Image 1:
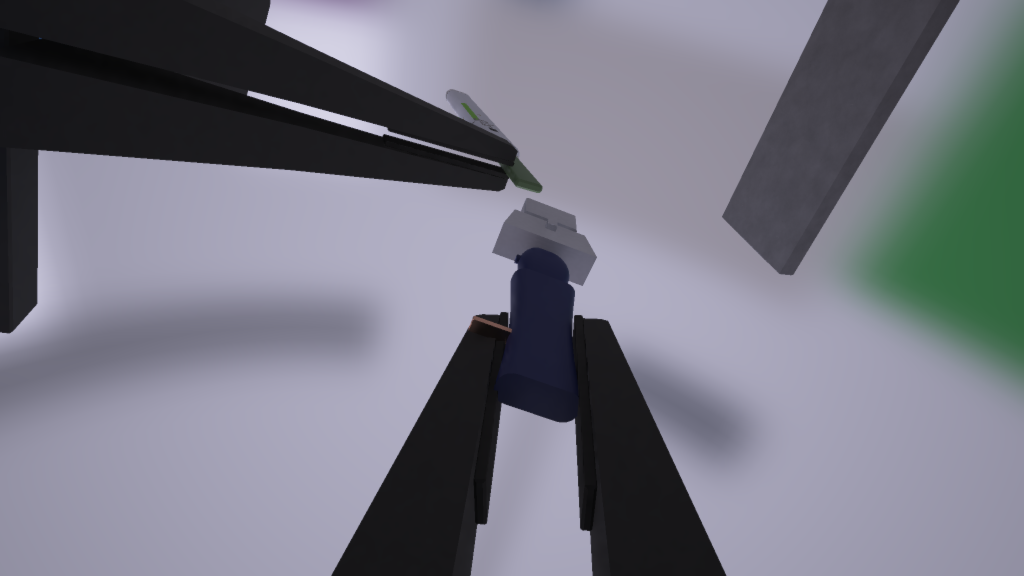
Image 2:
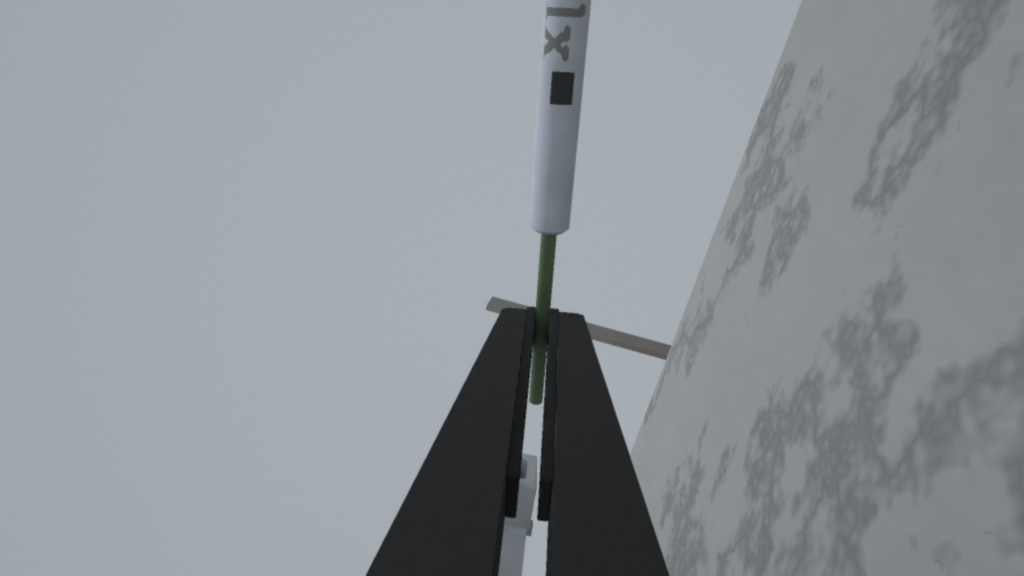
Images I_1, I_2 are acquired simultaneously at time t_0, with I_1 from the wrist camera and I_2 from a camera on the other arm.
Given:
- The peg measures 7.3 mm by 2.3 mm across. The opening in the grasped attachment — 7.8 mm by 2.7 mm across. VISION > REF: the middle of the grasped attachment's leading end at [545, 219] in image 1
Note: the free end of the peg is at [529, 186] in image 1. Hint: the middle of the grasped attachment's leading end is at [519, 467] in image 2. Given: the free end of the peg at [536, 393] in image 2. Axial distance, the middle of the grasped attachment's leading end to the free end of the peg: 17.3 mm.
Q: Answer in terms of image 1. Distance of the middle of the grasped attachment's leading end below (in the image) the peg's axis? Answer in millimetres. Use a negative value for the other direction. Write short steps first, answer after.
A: Leading end at [545, 219], peg at [529, 186]
Gap along the axis ≈ 17.3 mm
Pushed straight on, it lands at [526, 194]
Its miss has a component of 7.2 px down in the image
Scale that way ≈ 3.9 px/mm
Offset = 7.2 / 3.9 = 1.8 mm
Answer: 1.8

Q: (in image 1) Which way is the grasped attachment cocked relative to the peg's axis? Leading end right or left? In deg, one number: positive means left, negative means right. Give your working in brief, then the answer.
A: Leading end at [545, 219]
50 mm back along its center line: [540, 347]
If it were straight, that would be at [642, 345]
The difference has a component of 98.0 px left
At about 6.68 px/mm, that's 98.0 / 6.68 = 14.7 mm
Its back end leans asin(14.7 / 50) = 17° that way, so its leading end points right
Answer: -17

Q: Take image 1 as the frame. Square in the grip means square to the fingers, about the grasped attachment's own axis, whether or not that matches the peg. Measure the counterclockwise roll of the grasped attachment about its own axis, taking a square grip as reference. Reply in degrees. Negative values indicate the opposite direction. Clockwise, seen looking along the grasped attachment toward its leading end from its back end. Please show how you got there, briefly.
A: Across its leading end, its midline runs from [521, 210] to [570, 228]
Square in the fingers, that would run from [519, 218] to [572, 220]
So it's rolled about 20° clockwise
Answer: -20

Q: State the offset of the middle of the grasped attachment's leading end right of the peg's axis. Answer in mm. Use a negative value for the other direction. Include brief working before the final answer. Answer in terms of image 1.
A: Leading end at [545, 219], peg at [529, 186]
Gap along the axis ≈ 17.3 mm
Pushed straight on, it lands at [526, 194]
Its miss has a component of 2.9 px left
Scale that way ≈ 3.94 px/mm
Offset = 2.9 / 3.94 = 0.7 mm
Answer: -0.7

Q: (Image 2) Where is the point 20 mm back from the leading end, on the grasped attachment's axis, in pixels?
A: [503, 561]

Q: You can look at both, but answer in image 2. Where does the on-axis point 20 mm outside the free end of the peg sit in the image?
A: [529, 479]

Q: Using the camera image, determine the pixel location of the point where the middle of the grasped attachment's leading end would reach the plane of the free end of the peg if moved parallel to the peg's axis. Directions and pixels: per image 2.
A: [524, 392]
